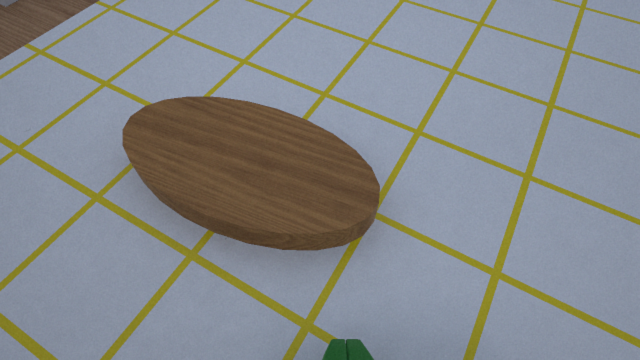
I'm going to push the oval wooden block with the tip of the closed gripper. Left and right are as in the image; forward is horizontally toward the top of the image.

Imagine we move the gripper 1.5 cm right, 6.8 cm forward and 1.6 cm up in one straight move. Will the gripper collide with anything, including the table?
No
